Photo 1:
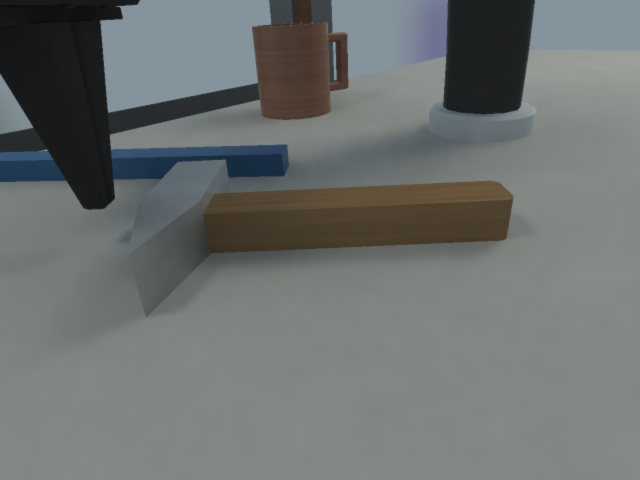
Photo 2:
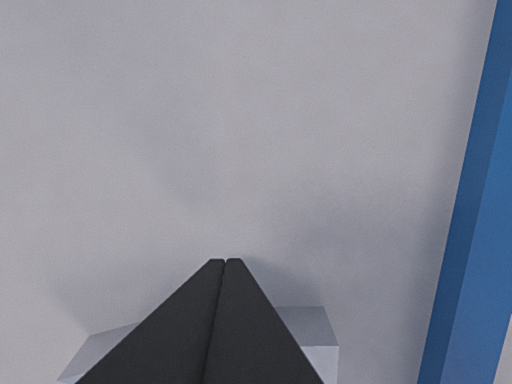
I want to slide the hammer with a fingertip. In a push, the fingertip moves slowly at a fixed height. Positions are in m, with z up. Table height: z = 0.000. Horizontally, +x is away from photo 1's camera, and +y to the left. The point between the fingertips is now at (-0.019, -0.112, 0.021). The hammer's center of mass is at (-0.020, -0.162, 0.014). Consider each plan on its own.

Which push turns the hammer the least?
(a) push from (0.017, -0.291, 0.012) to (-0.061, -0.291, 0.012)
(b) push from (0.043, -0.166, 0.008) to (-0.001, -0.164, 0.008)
(b)

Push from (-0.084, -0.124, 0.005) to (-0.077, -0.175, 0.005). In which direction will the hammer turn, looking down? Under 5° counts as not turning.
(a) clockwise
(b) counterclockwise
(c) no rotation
b

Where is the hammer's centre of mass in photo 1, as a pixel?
(199, 214)

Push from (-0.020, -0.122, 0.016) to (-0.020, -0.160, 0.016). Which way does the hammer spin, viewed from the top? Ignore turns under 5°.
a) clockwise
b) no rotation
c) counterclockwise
b

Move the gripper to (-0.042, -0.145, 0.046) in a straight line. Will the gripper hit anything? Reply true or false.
false

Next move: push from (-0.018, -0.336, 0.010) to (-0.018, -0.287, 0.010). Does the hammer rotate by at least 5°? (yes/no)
no

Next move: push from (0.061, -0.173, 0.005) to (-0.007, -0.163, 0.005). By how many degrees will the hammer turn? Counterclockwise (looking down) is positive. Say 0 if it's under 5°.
0

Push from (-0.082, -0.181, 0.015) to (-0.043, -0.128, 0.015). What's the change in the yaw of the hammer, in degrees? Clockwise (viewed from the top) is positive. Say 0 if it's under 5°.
43

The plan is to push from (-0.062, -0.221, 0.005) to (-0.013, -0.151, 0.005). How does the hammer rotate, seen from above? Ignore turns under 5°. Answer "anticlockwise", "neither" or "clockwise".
anticlockwise

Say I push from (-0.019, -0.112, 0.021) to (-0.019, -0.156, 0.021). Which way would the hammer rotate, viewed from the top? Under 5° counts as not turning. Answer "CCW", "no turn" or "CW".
no turn
